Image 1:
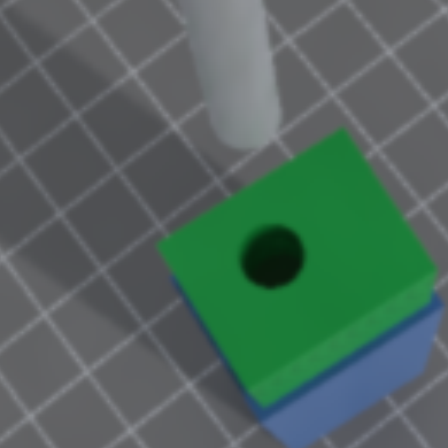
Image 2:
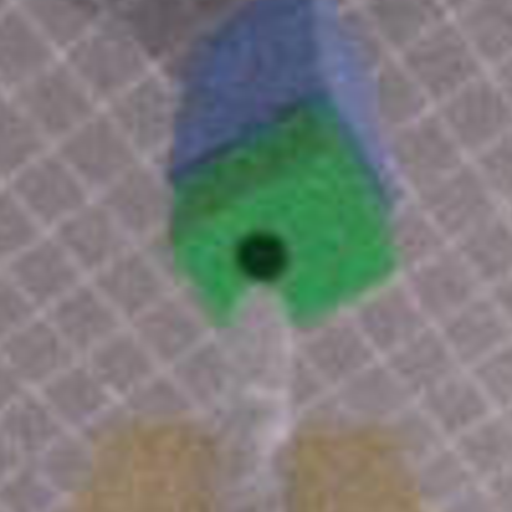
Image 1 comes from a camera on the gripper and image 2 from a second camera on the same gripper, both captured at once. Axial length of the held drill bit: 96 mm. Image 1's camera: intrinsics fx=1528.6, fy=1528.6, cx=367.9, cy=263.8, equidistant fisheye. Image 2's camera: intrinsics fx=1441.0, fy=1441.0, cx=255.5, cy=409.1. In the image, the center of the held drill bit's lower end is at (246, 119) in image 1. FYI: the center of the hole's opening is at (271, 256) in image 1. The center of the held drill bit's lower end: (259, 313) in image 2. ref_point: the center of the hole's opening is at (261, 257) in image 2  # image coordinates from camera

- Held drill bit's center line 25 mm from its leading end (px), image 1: (224, 16)
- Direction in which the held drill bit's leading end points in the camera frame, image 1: [0.01, 0.31, 0.95]
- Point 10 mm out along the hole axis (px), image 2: (261, 280)
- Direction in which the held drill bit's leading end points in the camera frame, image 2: [0.01, -0.34, 0.94]
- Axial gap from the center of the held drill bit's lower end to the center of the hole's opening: 40.6 mm
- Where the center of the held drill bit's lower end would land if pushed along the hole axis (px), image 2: (261, 210)
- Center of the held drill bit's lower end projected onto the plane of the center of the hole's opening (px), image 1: (270, 197)
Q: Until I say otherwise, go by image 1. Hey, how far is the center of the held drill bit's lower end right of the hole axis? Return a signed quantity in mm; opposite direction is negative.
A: -0.2
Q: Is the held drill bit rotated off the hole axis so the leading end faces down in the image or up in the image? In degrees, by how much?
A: Down, 8°
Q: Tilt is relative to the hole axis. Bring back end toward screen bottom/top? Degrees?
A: Toward screen bottom, 8°
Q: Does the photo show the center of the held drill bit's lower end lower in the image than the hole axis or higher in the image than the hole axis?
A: Higher
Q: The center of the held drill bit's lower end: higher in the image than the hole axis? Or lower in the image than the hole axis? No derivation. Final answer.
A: Higher
